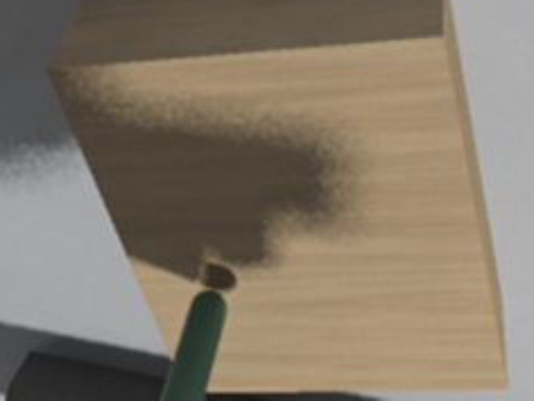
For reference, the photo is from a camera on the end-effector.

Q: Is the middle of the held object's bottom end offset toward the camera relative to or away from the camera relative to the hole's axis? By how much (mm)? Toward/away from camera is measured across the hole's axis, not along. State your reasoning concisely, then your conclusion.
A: Tip at (212, 294), hole at (215, 278)
Gap along the axis ≈ 2.4 mm
Pushed straight in, it lands at (216, 278)
Its miss has a component of 0.7 px toward the camera
Scale that way ≈ 4.76 px/mm
Offset = 0.7 / 4.76 = 0.1 mm
=> 0.1 mm toward

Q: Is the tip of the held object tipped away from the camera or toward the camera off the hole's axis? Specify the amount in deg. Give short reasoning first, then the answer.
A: If it were straight, the held object would be seen about 55° from end-on
It's seen about 56° from end-on
Its tail end leans 56 - 55 = 1° away from the camera, so its tip points toward the camera
=> 1 deg toward

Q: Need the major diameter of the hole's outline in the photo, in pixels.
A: 42

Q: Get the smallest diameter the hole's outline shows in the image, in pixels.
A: 26

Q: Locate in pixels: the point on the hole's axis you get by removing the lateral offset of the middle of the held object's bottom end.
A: (211, 294)
